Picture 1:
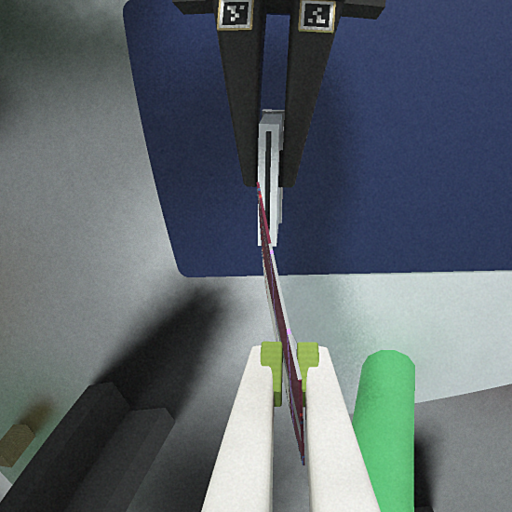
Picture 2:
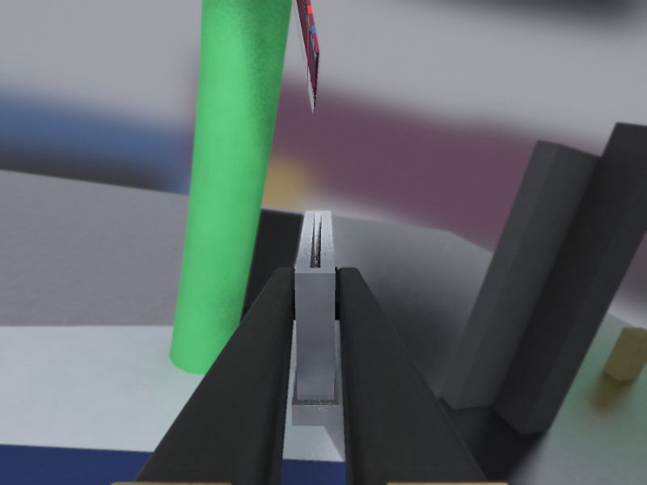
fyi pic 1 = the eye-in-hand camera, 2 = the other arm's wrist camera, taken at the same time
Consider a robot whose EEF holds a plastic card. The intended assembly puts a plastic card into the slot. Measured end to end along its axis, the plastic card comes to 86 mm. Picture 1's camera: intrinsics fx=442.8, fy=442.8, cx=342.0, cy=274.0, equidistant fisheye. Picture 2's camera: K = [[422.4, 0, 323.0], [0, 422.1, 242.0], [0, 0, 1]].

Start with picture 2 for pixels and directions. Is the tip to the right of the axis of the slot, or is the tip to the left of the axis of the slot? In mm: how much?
0 mm
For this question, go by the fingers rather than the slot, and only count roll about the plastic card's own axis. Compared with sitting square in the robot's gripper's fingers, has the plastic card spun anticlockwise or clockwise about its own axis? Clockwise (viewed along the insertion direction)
anticlockwise
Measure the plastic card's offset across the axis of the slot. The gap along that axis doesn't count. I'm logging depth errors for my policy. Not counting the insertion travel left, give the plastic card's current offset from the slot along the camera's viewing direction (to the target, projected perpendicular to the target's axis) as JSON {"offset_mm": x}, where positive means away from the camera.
{"offset_mm": 9}
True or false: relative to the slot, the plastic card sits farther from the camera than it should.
True
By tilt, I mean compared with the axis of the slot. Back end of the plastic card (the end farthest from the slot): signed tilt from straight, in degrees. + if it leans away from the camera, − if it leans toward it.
15°
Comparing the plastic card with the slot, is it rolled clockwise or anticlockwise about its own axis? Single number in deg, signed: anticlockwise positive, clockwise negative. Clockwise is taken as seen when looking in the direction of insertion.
4
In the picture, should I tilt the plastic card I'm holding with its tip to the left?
Yes
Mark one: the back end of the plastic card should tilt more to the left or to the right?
right
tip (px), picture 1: [261, 238]
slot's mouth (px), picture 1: [267, 187]
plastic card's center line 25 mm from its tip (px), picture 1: [269, 280]
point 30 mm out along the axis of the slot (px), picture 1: [263, 208]
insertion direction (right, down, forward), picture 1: [-0.09, -0.48, 0.87]
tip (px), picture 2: [315, 90]
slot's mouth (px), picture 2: [316, 234]
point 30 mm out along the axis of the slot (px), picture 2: [316, 133]
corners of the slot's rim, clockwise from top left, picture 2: [314, 212], [321, 212], [320, 267], [309, 267]
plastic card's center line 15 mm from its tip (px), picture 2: [306, 38]
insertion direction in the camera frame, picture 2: [0.00, 0.95, 0.31]
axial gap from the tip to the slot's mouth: 42 mm
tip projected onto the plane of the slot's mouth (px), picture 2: [316, 227]
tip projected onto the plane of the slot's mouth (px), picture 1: [268, 204]
